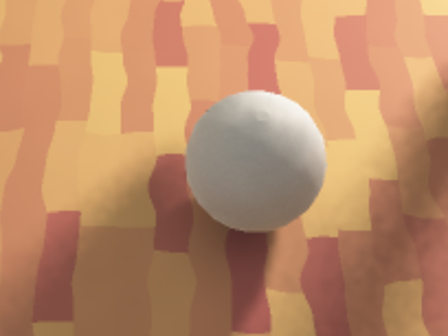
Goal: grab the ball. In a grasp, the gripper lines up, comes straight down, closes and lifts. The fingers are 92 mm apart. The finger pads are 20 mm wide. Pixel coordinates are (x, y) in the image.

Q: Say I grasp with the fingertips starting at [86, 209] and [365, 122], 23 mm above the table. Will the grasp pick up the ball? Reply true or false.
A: true
